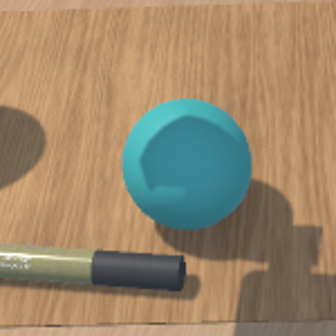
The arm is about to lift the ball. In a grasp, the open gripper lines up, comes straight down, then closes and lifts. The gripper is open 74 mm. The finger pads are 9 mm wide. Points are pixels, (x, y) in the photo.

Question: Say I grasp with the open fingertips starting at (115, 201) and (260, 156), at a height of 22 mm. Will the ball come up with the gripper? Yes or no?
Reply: Yes
